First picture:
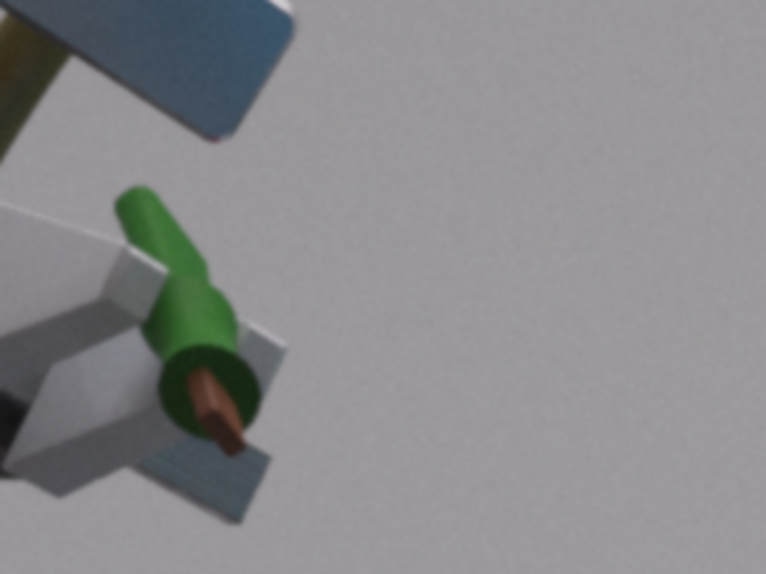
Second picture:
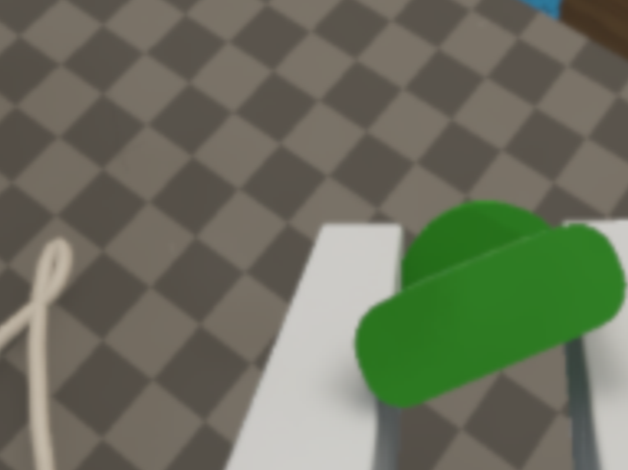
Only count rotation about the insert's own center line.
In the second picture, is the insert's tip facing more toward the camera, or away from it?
Away
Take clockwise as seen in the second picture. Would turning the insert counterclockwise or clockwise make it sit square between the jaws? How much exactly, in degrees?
Clockwise, 21°
